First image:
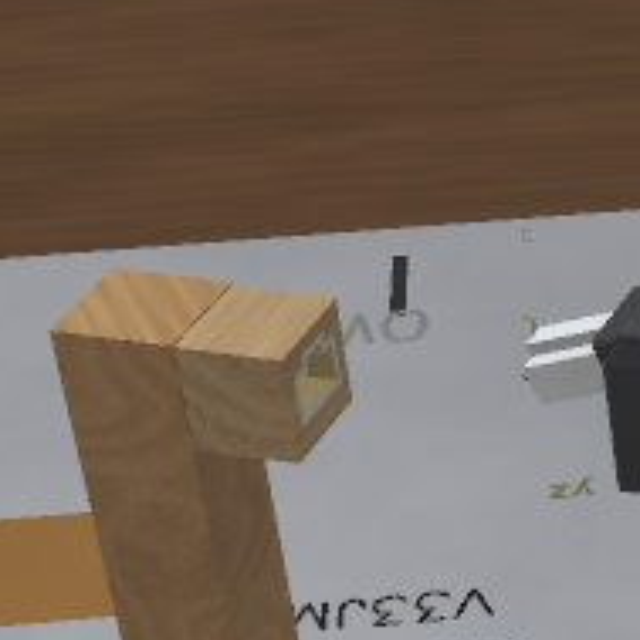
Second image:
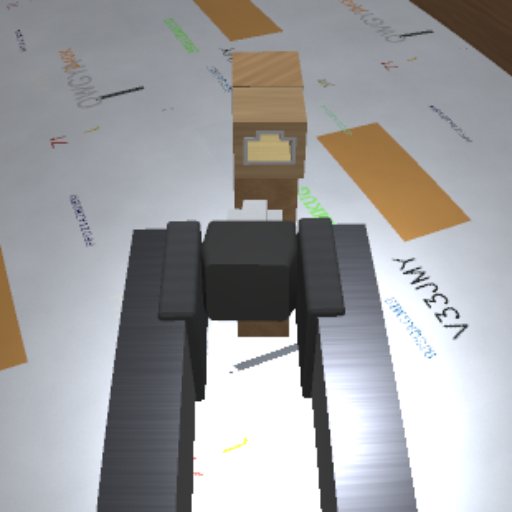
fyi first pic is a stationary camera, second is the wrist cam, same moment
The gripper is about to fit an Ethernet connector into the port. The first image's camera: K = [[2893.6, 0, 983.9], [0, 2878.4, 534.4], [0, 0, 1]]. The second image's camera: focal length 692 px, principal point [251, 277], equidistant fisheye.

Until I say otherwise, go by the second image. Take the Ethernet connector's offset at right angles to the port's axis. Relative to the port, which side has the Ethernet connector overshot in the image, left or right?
Left
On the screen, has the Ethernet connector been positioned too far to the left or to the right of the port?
It has been positioned too far to the left.
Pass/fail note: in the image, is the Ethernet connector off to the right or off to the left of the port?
Off to the left
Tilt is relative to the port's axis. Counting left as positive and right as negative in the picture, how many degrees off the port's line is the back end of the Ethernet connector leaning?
3°
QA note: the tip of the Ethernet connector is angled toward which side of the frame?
Right
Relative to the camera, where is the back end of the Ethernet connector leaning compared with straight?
Toward the camera
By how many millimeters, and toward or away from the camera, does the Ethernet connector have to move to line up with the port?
11 mm away from the camera.
